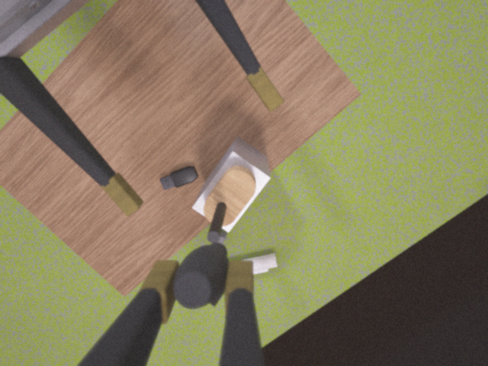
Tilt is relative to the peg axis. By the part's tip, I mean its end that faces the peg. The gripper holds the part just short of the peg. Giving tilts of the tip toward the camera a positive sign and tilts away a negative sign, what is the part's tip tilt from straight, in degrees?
-18°
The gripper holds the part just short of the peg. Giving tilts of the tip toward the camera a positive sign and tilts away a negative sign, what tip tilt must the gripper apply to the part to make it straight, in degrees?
+18°
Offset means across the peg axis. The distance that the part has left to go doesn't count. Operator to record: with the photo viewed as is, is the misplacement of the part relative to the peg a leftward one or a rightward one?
Rightward
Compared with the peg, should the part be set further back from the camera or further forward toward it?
Further back
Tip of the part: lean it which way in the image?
Left
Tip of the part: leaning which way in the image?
Right
